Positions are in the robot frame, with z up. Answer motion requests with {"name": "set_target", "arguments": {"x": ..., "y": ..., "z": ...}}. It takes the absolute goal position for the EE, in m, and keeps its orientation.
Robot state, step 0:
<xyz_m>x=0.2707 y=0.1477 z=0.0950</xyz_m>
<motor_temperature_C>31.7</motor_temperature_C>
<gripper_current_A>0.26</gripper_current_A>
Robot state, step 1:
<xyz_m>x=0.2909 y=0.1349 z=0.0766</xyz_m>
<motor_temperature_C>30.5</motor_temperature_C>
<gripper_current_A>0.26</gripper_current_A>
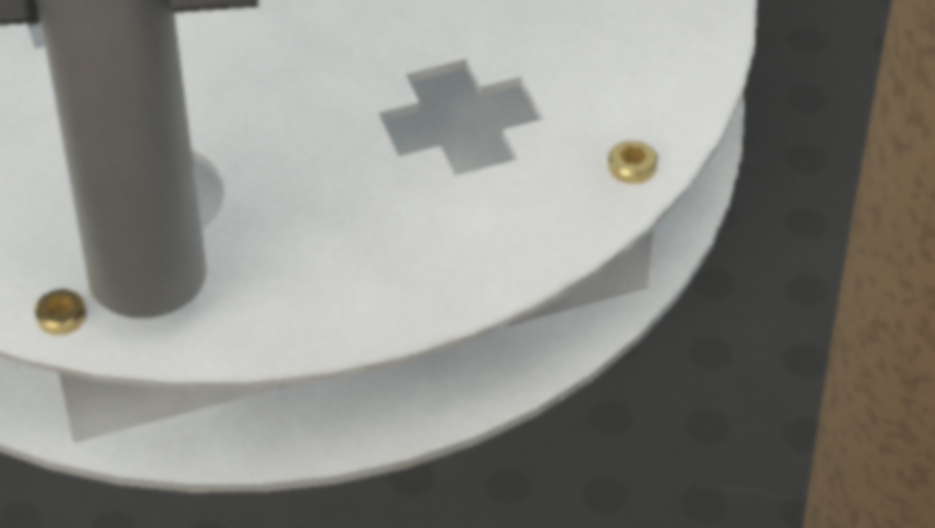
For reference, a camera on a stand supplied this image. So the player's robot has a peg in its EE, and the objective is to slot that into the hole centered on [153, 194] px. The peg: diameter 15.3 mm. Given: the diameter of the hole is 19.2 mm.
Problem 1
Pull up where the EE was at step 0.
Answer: x=0.2707 y=0.1477 z=0.0950
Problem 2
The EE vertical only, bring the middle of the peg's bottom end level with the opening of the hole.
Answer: {"name": "set_target", "arguments": {"x": 0.2909, "y": 0.1349, "z": 0.0705}}
